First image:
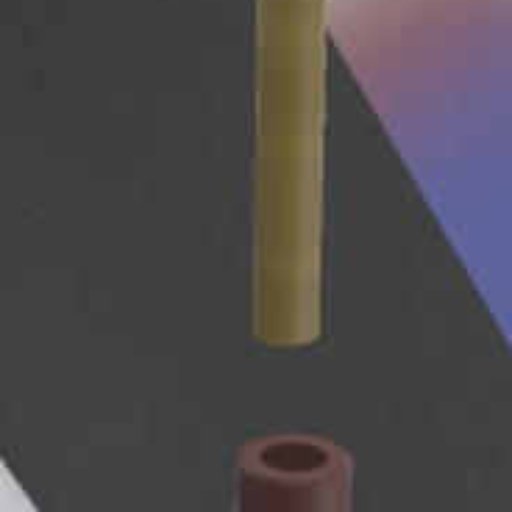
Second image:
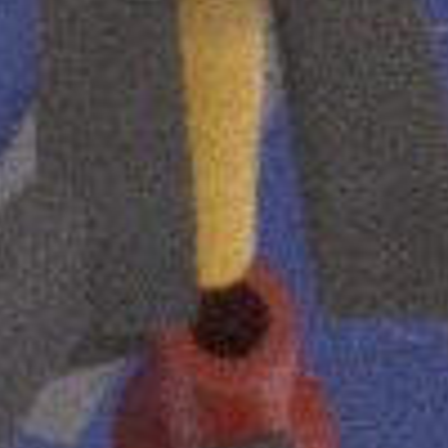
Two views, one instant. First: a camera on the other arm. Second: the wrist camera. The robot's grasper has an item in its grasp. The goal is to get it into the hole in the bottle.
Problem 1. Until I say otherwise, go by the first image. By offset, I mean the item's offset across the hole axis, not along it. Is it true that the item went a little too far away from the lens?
No
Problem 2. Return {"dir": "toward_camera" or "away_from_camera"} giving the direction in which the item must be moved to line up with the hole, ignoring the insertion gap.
{"dir": "away_from_camera"}
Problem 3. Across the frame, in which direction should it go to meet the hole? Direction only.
right
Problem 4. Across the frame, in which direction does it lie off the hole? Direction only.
left
